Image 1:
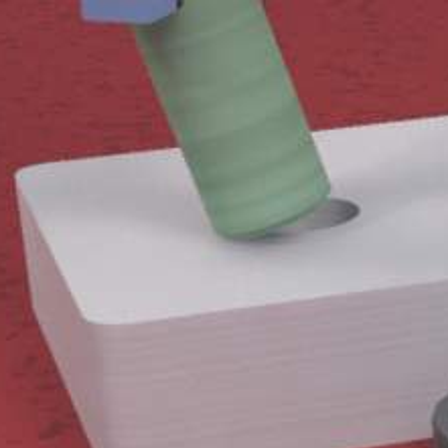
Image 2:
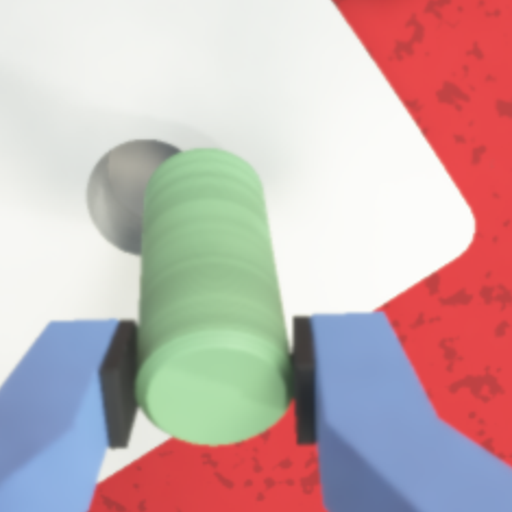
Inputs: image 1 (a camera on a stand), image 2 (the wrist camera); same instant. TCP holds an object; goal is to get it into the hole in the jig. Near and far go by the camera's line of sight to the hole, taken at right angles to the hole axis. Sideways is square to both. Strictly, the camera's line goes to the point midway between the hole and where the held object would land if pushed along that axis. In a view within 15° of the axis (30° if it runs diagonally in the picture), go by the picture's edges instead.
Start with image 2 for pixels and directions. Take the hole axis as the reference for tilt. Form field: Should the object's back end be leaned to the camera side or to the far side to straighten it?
The back end should be leaned 13° to the camera side.
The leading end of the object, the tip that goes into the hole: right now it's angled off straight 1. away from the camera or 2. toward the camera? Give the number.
2
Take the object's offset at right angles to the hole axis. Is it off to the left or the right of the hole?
right
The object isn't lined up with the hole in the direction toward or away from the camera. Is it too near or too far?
Too near
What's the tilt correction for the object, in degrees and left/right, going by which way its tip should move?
11° right
